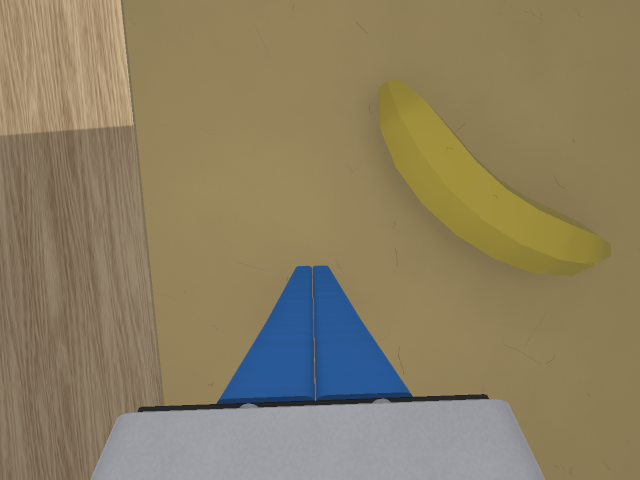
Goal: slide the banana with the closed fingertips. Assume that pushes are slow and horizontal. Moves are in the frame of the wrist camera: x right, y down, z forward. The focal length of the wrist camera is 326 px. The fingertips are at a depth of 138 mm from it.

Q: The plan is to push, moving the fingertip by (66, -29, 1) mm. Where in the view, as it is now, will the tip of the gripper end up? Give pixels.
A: (467, 205)

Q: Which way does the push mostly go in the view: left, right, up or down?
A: right

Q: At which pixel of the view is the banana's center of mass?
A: (483, 197)

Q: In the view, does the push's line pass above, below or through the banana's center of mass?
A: Through it

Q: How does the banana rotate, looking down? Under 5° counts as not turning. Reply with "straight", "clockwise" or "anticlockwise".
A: straight
